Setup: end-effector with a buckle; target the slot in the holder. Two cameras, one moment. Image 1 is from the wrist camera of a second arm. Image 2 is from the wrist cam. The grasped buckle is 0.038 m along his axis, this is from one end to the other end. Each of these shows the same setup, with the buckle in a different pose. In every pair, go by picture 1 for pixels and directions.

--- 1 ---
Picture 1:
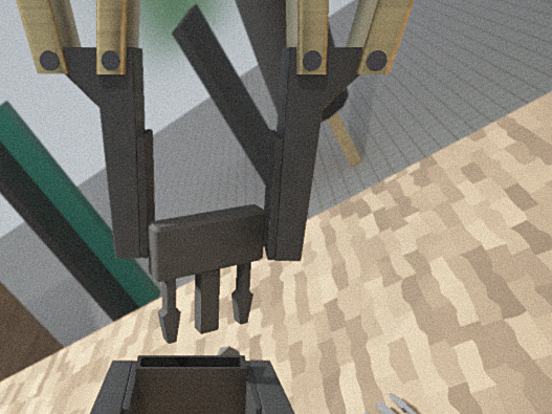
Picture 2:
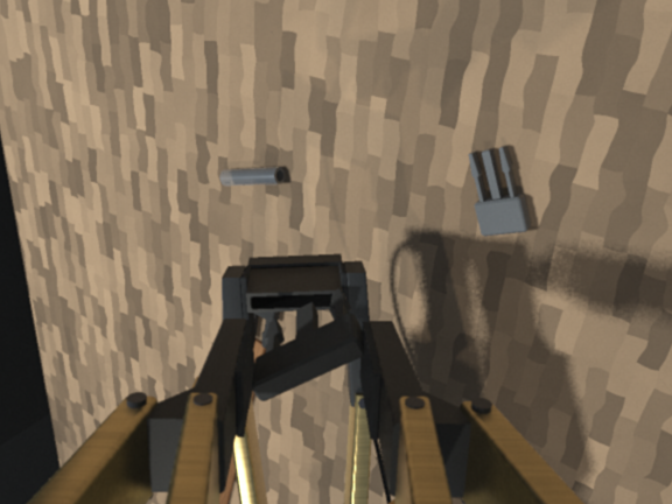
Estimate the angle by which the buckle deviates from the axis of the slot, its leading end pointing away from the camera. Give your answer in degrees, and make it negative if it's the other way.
1
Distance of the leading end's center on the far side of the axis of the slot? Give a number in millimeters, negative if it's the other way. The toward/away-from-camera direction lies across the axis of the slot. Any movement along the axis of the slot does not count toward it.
2
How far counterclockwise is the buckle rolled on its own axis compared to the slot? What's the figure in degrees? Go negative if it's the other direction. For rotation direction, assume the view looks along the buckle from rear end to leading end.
26
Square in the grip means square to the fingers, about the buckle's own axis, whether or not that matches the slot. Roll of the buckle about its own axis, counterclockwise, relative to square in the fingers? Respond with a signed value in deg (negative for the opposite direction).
29
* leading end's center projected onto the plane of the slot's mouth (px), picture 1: (205, 358)
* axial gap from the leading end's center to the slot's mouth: 11 mm

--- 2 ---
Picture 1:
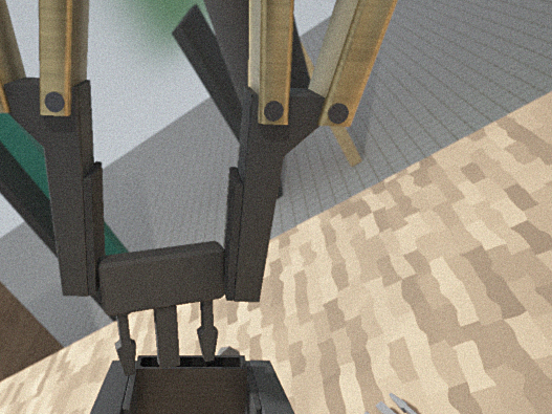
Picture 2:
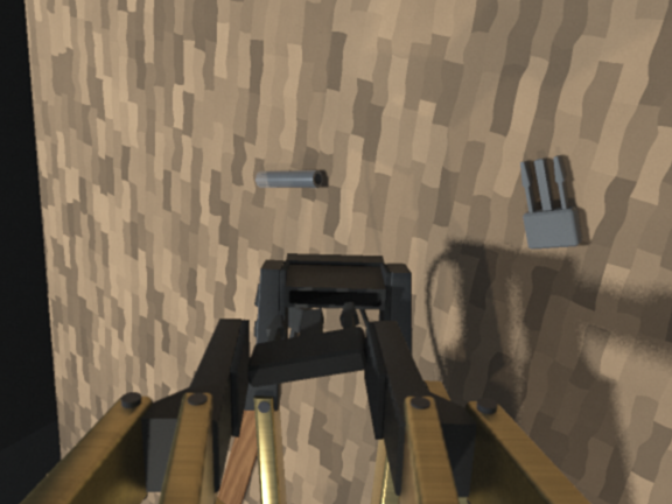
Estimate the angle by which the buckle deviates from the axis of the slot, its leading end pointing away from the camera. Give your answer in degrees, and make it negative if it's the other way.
1
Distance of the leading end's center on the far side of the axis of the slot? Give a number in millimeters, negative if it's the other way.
-5
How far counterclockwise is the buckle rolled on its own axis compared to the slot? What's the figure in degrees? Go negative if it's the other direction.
14
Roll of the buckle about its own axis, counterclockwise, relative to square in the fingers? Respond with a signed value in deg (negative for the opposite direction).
14
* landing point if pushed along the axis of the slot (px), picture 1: (169, 371)
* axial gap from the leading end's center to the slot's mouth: 3 mm

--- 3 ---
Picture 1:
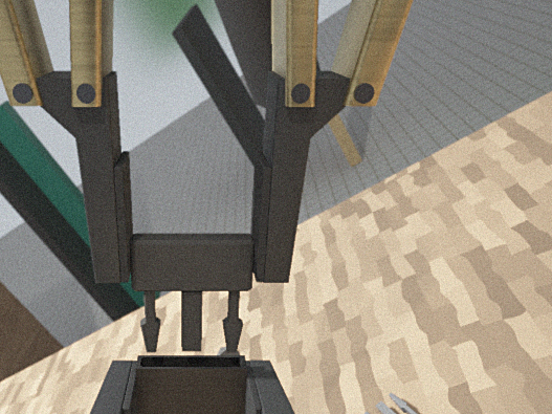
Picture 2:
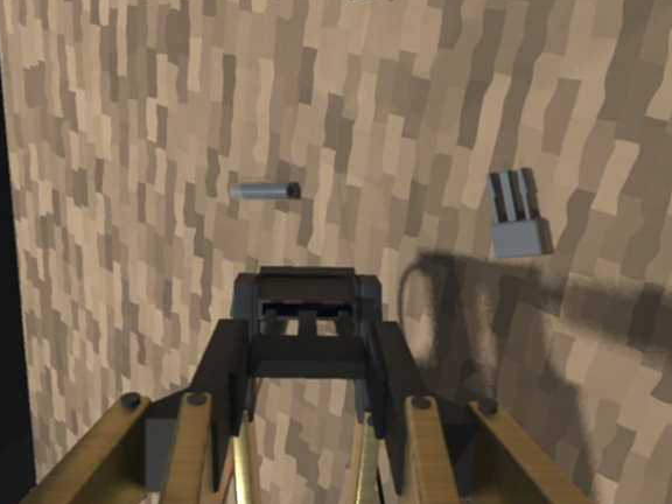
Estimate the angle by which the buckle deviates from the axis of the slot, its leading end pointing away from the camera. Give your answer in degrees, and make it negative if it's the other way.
0
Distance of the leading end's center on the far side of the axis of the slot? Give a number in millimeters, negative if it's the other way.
0
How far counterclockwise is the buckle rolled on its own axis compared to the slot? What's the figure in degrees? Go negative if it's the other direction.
0
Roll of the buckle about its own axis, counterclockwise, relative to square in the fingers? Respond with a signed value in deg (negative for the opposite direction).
0
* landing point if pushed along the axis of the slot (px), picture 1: (191, 362)
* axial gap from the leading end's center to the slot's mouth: 5 mm

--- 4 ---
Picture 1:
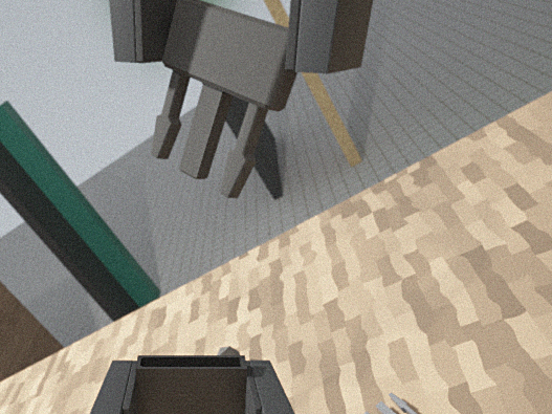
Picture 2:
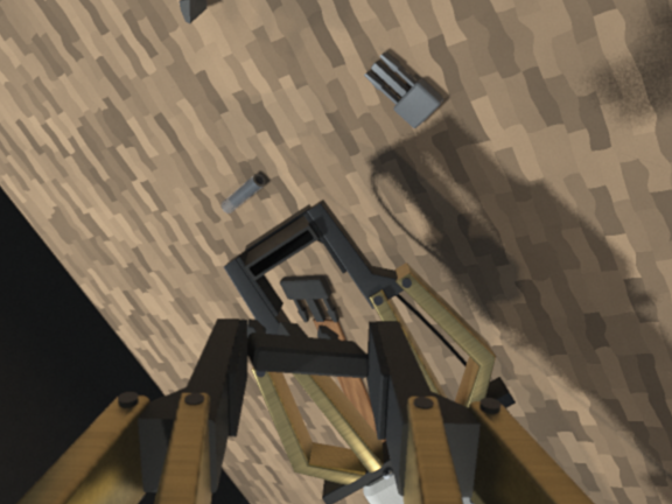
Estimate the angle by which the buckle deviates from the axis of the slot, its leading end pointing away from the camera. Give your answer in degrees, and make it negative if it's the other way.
0
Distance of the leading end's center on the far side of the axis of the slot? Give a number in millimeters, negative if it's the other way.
-9
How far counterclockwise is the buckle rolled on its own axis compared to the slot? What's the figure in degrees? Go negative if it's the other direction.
-44
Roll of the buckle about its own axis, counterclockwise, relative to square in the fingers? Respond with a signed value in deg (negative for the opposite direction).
-8
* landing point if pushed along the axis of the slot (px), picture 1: (191, 377)
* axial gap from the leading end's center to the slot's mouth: 63 mm
